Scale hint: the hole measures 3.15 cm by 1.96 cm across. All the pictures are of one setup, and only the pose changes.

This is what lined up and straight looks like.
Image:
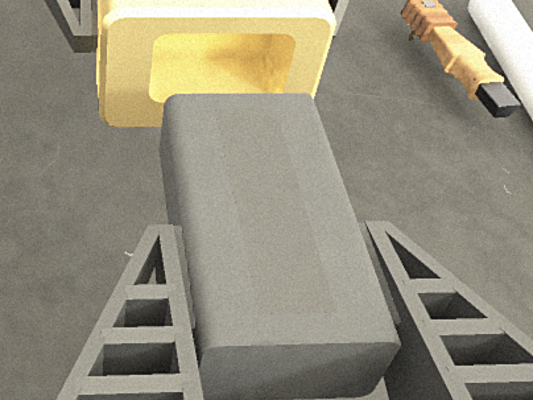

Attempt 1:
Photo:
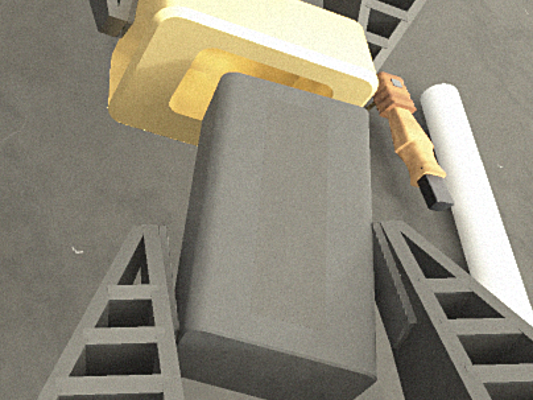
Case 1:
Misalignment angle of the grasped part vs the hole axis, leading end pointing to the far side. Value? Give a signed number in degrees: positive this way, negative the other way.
-0.6
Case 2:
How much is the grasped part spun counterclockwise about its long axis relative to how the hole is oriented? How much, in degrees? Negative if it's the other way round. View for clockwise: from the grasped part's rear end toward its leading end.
+9.5
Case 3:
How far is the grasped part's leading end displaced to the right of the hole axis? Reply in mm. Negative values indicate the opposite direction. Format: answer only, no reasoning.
+6
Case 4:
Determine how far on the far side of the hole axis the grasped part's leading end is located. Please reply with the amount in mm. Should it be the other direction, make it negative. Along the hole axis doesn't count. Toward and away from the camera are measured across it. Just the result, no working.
0

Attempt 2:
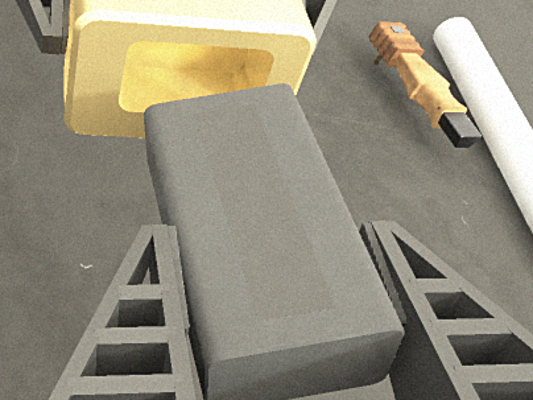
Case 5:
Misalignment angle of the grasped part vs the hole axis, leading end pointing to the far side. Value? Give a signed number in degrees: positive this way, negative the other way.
-1.9
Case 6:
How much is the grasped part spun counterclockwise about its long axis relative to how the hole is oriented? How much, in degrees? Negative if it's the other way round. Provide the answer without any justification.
+12.2
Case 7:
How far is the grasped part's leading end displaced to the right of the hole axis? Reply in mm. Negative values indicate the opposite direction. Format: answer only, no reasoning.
+3
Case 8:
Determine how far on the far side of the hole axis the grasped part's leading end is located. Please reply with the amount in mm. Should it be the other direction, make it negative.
+3

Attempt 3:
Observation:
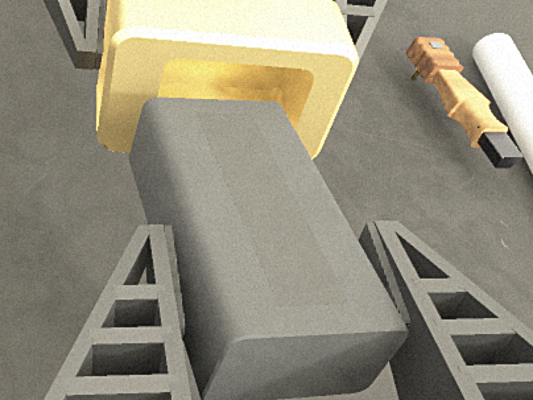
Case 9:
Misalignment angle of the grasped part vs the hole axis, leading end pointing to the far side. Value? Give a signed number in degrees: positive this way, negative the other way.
0.0
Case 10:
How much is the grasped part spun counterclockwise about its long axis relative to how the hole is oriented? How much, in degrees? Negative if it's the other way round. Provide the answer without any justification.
-4.8
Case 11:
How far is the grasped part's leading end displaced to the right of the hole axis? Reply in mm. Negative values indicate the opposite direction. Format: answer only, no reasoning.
-7
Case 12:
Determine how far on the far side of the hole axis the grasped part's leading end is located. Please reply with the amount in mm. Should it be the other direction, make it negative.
+2

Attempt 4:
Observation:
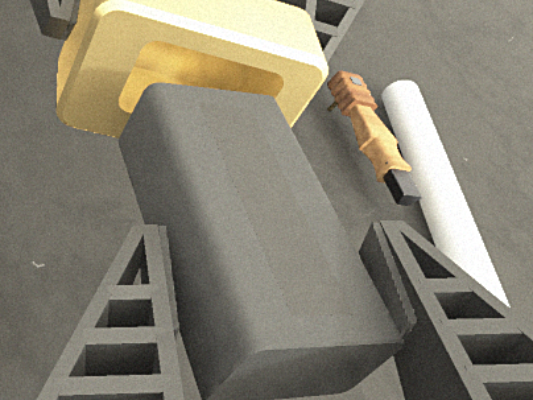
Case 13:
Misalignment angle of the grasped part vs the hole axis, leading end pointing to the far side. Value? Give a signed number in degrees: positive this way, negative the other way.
-6.7
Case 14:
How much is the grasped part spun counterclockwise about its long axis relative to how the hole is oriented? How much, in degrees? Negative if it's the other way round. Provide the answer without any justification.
-1.0
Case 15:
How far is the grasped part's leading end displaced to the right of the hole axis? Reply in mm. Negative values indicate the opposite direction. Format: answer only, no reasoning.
-2
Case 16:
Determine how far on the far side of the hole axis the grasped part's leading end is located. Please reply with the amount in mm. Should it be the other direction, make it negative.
+2

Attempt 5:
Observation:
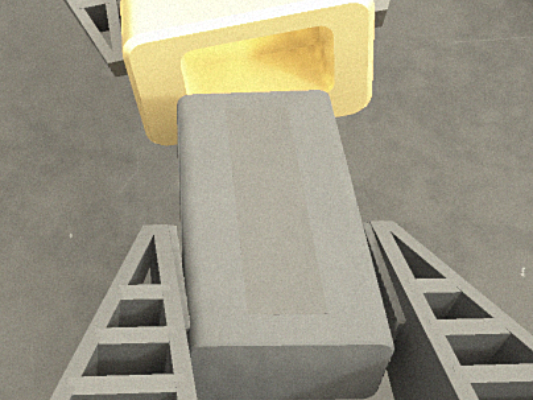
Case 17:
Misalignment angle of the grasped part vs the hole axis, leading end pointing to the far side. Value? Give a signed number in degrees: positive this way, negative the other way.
+2.4
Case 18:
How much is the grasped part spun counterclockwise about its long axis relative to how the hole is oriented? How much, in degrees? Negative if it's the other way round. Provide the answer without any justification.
-9.4
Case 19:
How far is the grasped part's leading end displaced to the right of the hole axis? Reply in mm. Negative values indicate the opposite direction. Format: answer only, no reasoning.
-4
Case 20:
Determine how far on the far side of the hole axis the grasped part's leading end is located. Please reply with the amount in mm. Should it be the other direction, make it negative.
+4
